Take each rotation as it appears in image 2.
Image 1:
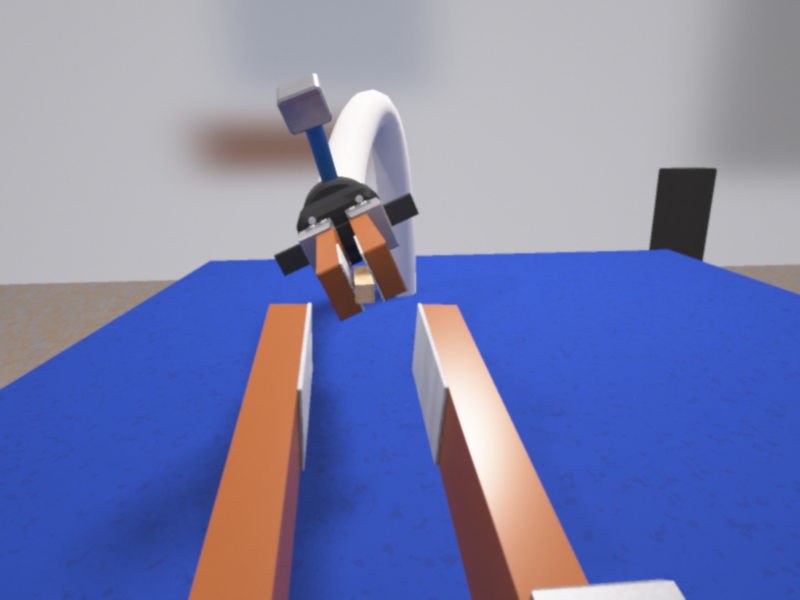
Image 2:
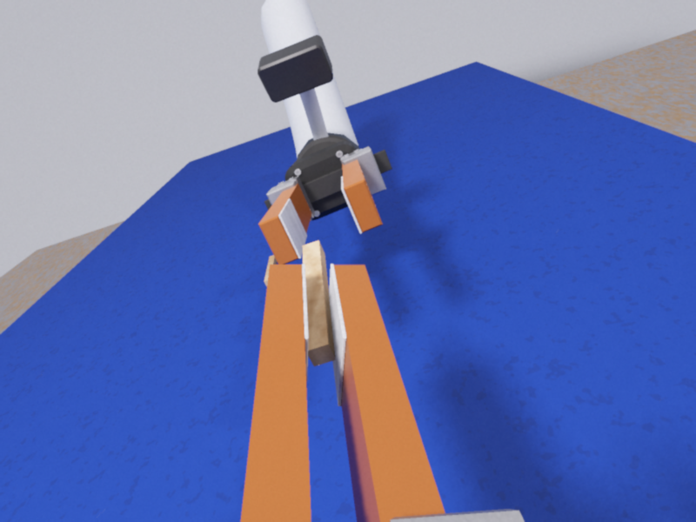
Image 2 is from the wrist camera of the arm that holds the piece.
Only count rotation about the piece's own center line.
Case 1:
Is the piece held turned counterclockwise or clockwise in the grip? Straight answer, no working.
counterclockwise
